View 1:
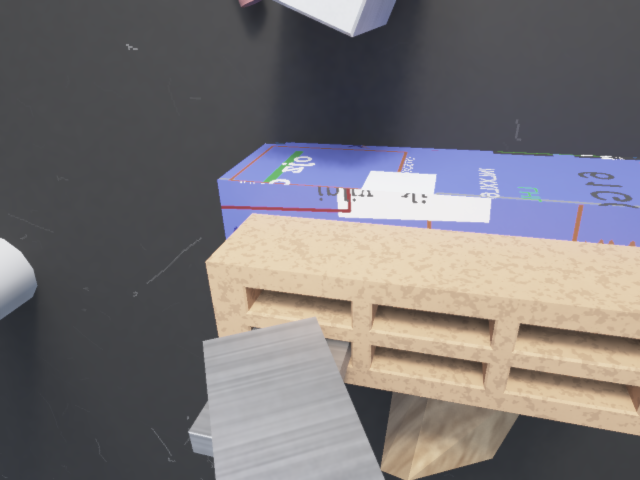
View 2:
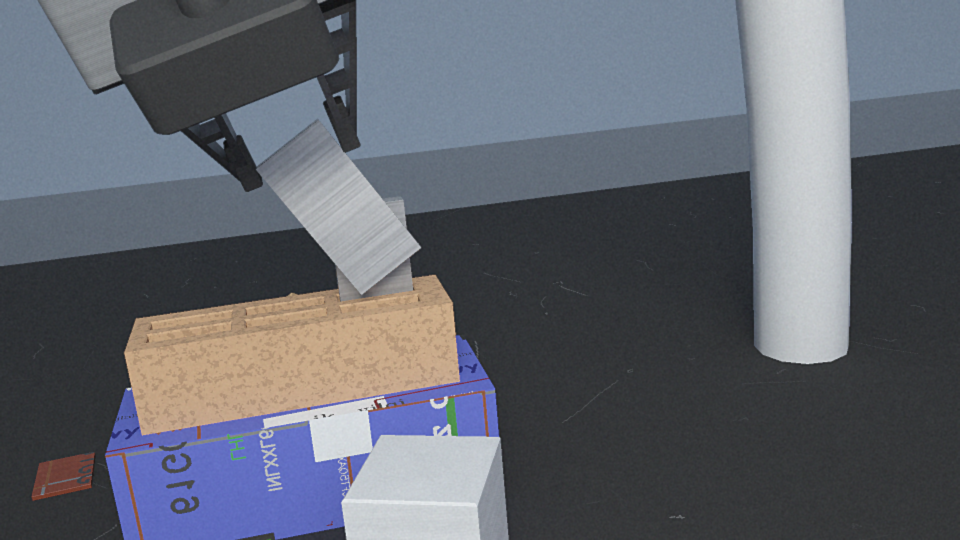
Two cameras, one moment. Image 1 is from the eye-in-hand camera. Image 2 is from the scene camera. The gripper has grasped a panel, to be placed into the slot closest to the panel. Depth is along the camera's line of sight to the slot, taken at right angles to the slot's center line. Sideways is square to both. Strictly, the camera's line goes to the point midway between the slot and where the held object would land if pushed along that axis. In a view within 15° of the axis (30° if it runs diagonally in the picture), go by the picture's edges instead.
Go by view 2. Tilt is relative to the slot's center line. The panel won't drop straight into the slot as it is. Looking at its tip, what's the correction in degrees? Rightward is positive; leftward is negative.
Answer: -31.7°
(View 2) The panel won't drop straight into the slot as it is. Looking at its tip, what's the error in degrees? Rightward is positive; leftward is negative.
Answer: +31.7°
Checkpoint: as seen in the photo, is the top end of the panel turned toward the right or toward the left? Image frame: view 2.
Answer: left
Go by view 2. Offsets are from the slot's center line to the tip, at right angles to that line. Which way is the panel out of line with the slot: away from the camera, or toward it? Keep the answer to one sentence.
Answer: It is out of line away from the camera.
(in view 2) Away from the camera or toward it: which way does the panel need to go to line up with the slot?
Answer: toward
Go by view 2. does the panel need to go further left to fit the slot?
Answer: yes
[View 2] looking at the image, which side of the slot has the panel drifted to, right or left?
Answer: right
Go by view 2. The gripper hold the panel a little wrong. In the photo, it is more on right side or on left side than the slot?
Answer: Right side
